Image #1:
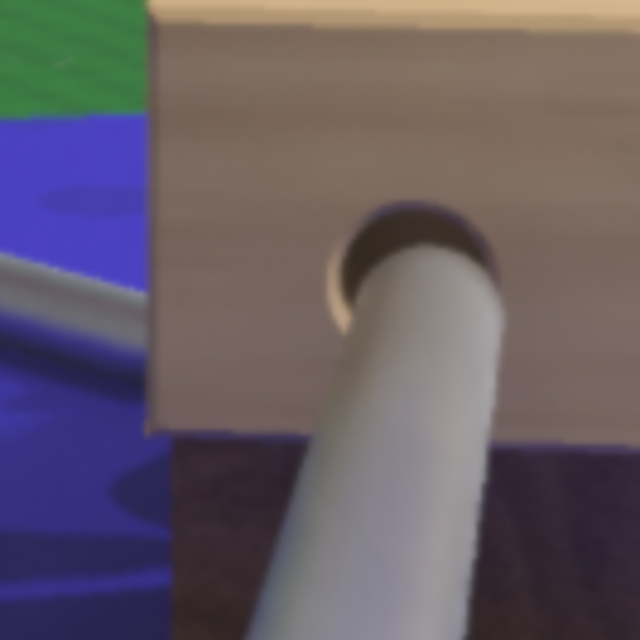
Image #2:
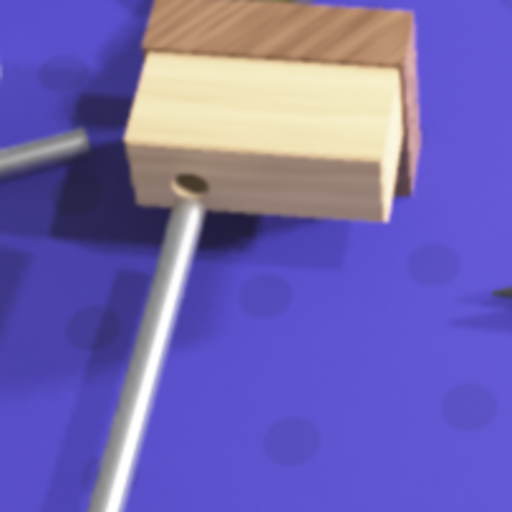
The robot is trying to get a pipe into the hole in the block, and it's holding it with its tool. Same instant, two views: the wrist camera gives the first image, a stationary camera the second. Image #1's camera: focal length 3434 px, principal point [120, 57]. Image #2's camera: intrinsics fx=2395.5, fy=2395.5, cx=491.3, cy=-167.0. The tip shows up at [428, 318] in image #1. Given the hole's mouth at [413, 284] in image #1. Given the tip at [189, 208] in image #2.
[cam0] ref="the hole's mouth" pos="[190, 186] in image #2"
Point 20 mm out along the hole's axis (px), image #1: [399, 379]
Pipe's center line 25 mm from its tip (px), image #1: [403, 428]
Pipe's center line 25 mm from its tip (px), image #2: [168, 281]
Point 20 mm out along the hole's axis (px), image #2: [176, 245]
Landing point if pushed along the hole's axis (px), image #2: [194, 186]
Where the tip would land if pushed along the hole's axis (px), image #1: [432, 285]
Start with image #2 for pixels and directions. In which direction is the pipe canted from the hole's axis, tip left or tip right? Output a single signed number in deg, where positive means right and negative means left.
2
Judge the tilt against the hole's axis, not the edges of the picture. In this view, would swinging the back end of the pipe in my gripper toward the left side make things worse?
Yes
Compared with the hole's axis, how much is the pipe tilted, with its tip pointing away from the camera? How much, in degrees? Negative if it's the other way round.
2
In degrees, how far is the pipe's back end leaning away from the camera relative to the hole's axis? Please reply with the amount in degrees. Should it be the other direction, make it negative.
-2
